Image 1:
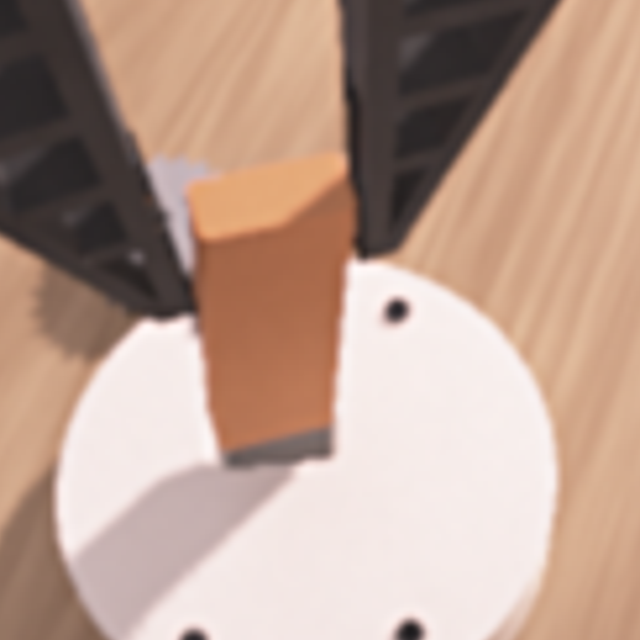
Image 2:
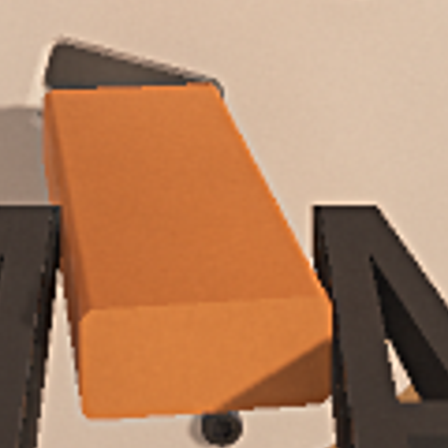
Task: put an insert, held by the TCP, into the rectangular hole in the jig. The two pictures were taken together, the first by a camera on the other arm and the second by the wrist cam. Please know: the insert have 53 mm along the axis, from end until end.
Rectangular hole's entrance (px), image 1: [270, 437]
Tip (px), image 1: [270, 413]
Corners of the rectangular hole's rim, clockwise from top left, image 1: [212, 415], [330, 408], [331, 459], [210, 466]
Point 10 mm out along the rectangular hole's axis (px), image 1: [261, 407]
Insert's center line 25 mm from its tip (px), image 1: [270, 323]
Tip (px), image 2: [131, 126]
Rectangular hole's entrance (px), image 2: [124, 102]
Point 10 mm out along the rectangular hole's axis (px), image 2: [121, 130]
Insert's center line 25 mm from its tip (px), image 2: [160, 216]
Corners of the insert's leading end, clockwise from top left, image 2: [42, 90], [218, 83], [218, 161], [43, 170]
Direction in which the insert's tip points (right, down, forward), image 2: [-0.14, -0.16, 0.98]
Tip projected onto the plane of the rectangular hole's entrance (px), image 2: [133, 105]
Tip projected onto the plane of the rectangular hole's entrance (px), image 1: [277, 436]

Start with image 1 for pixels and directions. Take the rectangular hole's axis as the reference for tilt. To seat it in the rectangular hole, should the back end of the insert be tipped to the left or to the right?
left

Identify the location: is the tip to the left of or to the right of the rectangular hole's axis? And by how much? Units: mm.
1 mm right

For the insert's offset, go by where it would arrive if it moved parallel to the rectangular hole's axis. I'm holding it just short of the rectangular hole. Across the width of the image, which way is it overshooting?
To the right.

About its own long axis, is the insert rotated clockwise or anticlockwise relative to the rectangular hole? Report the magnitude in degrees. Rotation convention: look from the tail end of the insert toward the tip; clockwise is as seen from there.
16° anticlockwise

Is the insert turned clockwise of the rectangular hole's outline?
No.
